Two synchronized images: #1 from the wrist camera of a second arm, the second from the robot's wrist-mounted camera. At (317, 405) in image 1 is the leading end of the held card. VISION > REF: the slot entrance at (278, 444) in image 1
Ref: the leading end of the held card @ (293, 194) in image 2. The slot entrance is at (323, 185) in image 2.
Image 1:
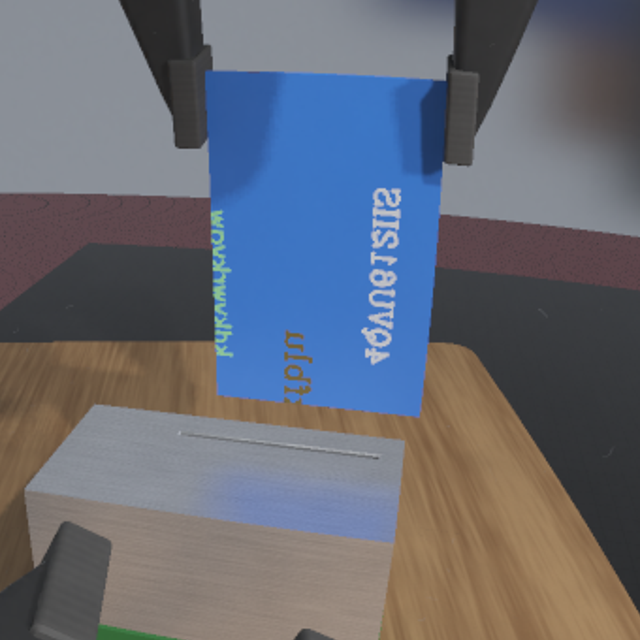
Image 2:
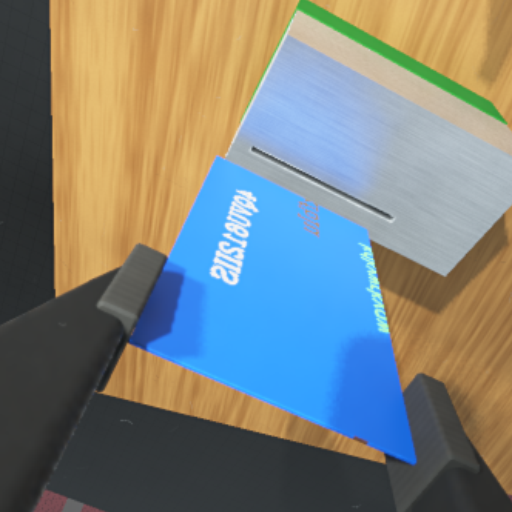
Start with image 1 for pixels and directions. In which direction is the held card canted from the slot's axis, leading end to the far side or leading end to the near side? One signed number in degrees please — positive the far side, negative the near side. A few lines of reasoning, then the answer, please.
Leading end at (317, 405)
50 mm back along its center line: (323, 224)
If it were straight, that would be at (326, 218)
The difference has a component of 5.0 px to the near side
At about 1.02 px/mm, that's 5.0 / 1.02 = 4.9 mm
Its tail end leans asin(4.9 / 50) = 6° that way, so its leading end points to the far side
=> 6
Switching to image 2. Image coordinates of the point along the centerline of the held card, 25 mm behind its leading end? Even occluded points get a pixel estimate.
(290, 231)
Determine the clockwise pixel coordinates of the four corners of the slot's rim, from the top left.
(254, 147), (393, 217), (390, 221), (251, 151)
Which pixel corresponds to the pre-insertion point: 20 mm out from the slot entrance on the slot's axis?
(321, 216)
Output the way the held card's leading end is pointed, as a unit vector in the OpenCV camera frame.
[0.08, -0.44, 0.89]
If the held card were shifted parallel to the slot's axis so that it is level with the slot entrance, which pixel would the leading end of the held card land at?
(295, 176)
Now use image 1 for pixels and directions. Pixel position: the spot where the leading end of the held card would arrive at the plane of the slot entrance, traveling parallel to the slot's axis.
(314, 445)
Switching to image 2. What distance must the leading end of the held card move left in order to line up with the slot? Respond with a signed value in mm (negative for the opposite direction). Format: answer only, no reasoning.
-9.7
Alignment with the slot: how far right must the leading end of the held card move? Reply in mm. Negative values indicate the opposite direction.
9.7
